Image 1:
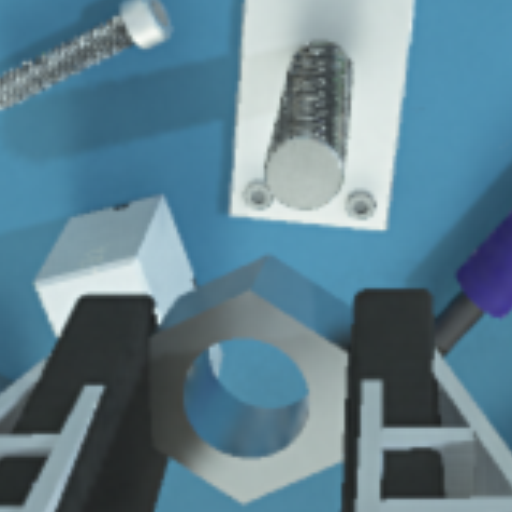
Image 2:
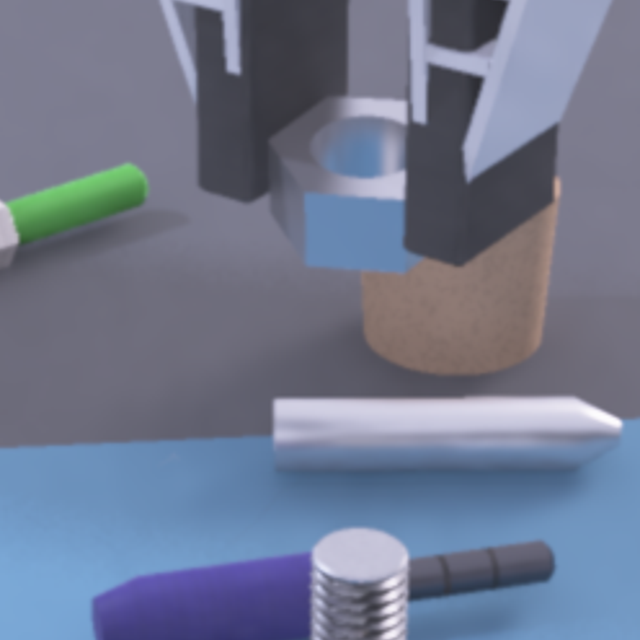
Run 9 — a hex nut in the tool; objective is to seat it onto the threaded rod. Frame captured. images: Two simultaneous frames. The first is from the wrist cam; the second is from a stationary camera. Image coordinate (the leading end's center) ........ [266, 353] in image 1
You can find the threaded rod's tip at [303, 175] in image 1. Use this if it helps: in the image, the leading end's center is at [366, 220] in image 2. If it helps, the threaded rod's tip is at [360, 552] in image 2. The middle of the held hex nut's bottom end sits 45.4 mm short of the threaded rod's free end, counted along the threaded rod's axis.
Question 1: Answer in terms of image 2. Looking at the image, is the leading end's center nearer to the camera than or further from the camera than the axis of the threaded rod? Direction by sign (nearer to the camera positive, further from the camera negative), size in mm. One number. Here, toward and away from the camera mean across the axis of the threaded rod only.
+1

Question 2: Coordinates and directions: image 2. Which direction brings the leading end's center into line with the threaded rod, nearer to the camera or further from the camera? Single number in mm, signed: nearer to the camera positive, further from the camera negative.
-1

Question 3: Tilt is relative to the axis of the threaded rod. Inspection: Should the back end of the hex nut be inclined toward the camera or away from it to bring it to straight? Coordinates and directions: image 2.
The back end should be inclined 10° away from the camera.

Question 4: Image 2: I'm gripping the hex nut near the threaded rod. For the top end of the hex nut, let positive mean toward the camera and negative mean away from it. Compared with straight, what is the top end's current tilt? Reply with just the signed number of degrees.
10

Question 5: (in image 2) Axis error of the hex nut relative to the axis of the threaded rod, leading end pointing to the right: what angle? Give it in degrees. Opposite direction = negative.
+1
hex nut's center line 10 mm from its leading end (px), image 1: [246, 398]
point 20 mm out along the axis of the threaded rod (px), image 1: [292, 242]
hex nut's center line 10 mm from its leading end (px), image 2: [366, 148]
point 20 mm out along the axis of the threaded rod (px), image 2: [362, 410]
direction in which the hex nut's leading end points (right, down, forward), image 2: [0.07, 0.79, 0.61]
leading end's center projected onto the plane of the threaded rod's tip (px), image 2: [360, 556]
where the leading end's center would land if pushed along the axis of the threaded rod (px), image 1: [300, 170]

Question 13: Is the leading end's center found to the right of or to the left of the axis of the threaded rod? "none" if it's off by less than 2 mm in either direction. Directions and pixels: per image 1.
none

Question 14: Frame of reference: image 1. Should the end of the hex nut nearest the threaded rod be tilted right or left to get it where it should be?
left

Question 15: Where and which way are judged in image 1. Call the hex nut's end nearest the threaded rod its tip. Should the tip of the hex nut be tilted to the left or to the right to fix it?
The tip should be tilted to the left.
